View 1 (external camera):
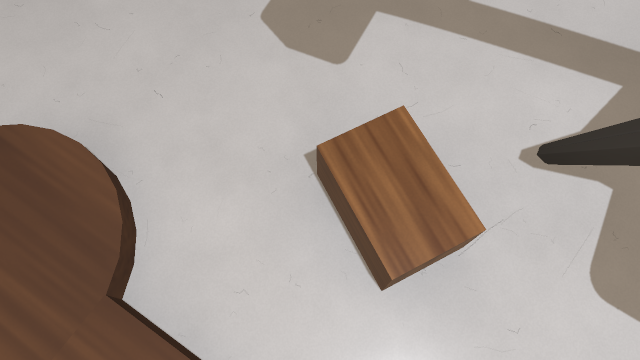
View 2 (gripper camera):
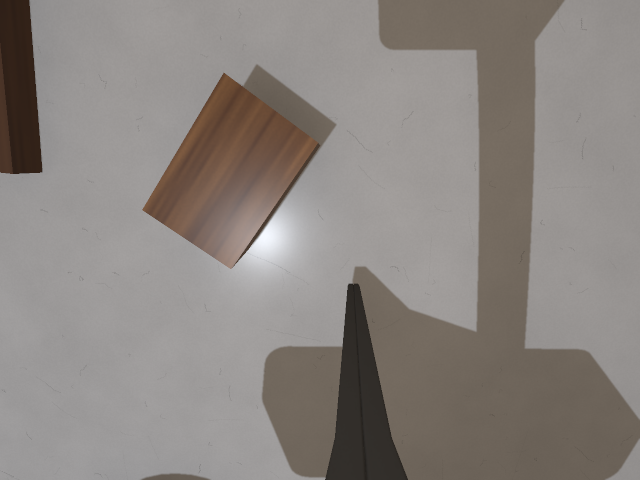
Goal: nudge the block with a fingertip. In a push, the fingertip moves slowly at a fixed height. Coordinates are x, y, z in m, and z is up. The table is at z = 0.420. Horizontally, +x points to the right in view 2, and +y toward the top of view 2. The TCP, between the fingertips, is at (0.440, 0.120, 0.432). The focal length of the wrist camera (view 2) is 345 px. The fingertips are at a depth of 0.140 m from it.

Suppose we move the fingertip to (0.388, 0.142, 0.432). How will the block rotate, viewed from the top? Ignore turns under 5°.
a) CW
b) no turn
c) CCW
a

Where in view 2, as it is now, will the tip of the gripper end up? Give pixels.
(222, 235)

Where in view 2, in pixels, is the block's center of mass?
(238, 175)

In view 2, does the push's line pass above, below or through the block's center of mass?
Below it
